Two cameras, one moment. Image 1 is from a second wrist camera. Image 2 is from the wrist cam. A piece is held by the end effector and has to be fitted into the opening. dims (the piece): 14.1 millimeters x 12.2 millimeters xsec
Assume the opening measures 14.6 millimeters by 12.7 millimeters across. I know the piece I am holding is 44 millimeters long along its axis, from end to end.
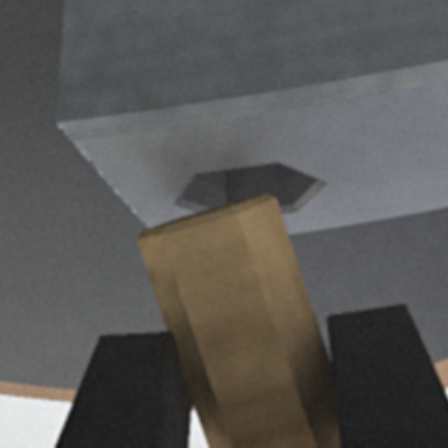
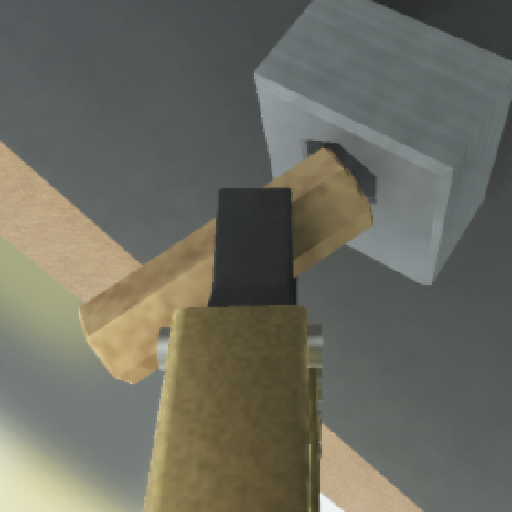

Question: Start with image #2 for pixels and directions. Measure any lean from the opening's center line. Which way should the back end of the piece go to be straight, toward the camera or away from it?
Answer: Toward the camera, by 18°.

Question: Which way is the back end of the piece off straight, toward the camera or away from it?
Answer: Away from the camera, by 18°.

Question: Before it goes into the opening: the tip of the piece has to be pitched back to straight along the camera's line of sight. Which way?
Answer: Away from the lens

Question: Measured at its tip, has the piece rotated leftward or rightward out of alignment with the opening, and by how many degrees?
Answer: Rightward, 21°

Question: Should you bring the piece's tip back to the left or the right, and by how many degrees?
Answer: The left, 21°

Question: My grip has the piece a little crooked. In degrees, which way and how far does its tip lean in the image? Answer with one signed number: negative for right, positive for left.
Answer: -21°

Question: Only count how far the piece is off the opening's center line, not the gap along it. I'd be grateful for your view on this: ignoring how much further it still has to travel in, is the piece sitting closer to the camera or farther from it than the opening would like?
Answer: closer

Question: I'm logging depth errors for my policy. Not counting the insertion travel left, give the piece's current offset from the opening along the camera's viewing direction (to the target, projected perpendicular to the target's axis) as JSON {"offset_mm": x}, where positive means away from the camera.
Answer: {"offset_mm": -5.1}

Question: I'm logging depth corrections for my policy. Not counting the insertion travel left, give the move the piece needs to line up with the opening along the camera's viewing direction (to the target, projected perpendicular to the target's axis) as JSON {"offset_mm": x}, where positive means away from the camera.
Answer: {"offset_mm": 5.1}

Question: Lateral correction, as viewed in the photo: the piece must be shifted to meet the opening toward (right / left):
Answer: Left
